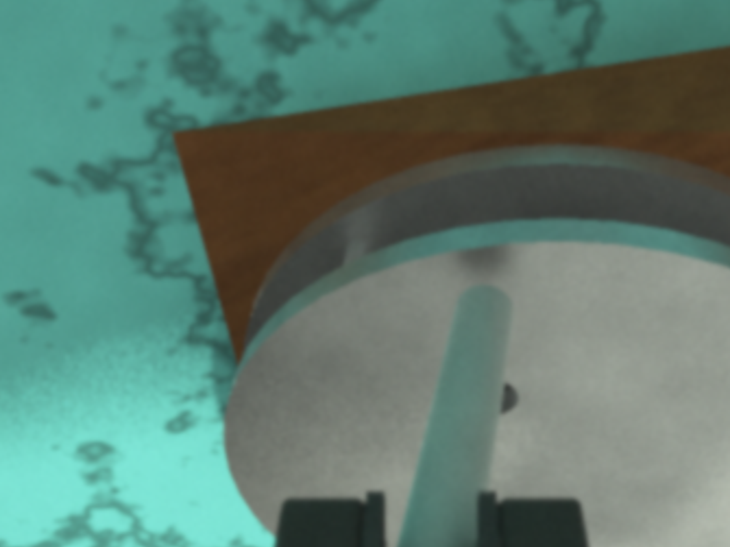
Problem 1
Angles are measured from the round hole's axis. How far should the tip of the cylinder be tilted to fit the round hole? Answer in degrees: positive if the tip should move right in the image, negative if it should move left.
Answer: -4°
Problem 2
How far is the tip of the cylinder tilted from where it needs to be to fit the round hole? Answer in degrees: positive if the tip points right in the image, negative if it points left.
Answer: +4°
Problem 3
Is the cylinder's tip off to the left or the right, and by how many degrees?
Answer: The right, 4°
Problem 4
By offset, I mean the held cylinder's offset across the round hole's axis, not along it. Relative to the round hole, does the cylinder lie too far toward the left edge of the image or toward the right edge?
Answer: It lies too far toward the left edge.
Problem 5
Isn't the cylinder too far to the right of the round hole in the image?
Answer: No
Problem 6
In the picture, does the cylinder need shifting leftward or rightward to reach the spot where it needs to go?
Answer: It needs shifting rightward.
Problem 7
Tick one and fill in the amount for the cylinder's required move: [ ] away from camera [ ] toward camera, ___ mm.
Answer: Away from camera, 28 mm
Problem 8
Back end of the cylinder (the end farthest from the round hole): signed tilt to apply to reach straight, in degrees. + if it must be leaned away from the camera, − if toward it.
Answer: 17°
